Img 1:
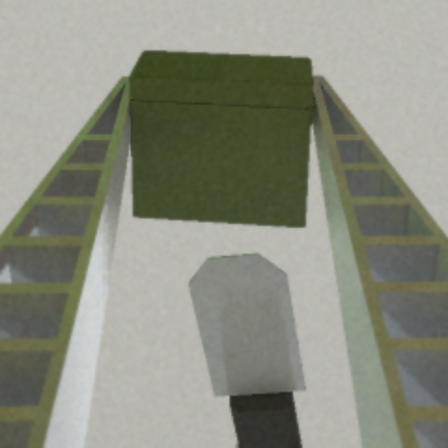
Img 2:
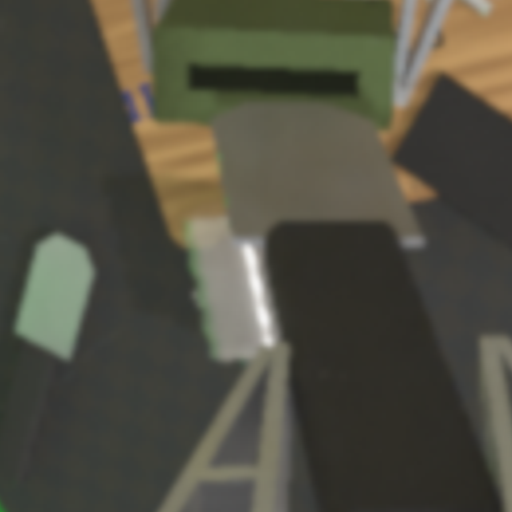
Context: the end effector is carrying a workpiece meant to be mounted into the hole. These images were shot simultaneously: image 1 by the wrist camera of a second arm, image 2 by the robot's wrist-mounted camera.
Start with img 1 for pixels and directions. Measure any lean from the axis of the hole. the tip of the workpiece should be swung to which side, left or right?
right
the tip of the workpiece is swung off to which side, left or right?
left
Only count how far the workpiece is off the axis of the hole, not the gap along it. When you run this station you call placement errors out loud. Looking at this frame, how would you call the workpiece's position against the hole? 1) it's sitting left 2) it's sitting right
2
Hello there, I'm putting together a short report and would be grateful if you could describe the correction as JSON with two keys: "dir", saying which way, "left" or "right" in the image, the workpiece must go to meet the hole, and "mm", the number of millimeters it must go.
{"dir": "left", "mm": 3.2}
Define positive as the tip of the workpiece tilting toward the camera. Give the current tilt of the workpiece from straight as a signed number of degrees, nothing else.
6.2
